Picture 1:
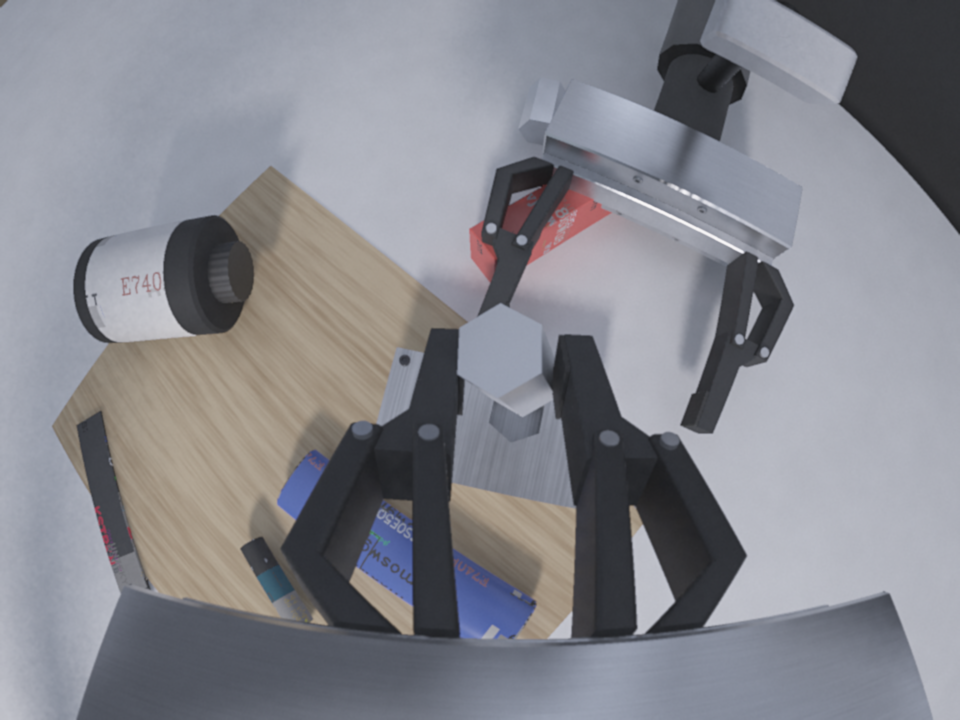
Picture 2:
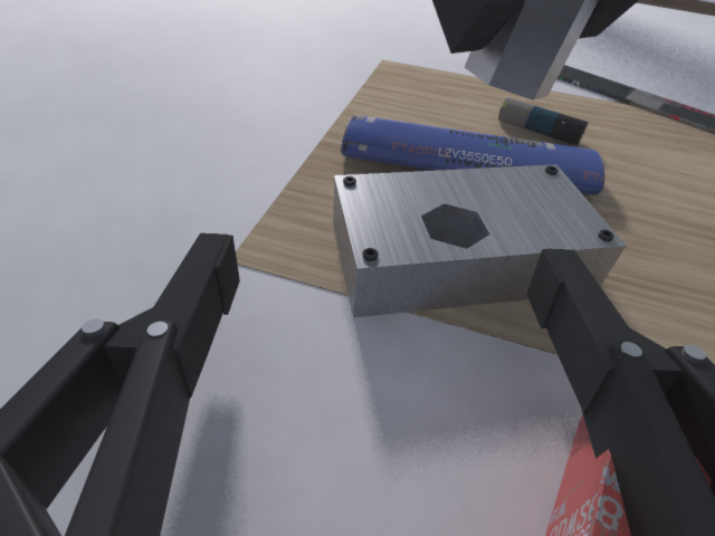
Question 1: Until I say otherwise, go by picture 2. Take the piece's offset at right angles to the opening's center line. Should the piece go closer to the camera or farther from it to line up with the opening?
Farther
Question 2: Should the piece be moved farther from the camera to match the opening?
Yes
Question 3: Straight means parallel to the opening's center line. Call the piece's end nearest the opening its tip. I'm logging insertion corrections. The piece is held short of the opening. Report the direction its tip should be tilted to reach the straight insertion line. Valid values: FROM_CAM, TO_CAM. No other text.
FROM_CAM
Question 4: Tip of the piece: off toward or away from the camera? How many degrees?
Toward, 10°
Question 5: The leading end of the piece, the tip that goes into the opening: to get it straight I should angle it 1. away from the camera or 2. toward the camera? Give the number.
1
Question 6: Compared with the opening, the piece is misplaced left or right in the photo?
Right
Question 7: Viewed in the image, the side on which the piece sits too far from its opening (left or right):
Right
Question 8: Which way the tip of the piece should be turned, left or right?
It should be turned to the right.
